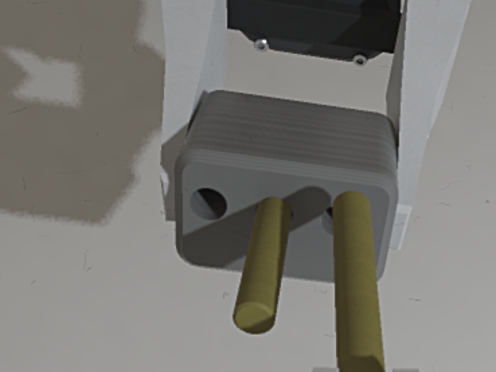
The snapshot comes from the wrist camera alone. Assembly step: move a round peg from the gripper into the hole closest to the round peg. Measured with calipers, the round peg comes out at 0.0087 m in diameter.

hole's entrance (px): (339, 221)
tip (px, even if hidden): (351, 205)
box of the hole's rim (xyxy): [320, 205, 357, 236]
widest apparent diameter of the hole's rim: 36 px
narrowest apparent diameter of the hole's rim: 31 px
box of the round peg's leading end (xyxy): [335, 191, 367, 218]
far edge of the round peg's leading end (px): (350, 218)
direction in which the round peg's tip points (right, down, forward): [-0.06, -0.67, 0.74]
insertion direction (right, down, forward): [-0.01, -0.63, 0.78]
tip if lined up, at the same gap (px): (337, 243)
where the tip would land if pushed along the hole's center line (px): (351, 184)
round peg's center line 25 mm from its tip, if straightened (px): (348, 268)
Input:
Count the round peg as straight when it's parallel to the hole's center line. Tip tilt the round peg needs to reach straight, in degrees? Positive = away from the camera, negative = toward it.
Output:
+3°
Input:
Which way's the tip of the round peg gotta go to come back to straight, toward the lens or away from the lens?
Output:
Away
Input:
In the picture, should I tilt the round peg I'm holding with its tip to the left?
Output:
No
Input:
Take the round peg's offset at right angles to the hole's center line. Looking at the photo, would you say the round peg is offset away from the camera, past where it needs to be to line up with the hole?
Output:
No
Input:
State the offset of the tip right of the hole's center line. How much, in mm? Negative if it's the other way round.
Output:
3
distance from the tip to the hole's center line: 11 mm
